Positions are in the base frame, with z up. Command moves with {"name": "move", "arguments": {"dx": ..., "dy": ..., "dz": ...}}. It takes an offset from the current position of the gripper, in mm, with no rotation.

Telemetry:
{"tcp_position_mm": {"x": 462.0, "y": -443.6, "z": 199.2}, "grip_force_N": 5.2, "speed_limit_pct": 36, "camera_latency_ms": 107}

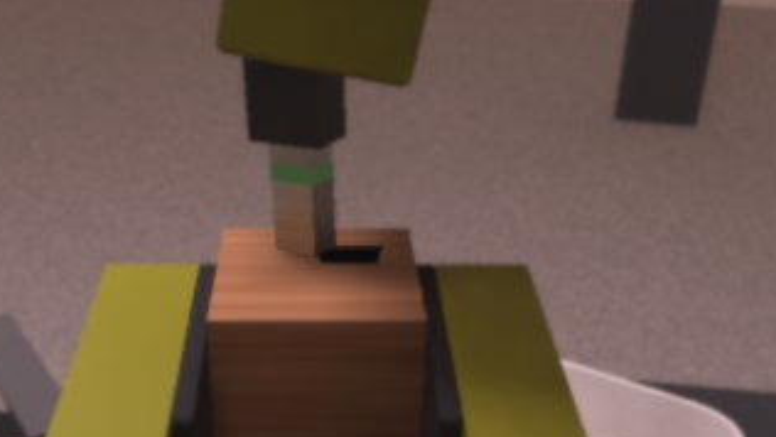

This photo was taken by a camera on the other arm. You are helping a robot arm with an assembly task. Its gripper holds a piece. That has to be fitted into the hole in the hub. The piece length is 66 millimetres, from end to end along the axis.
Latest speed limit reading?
36%

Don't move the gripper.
{"name": "move", "arguments": {"dx": 0.0, "dy": 0.0, "dz": 0.0}}
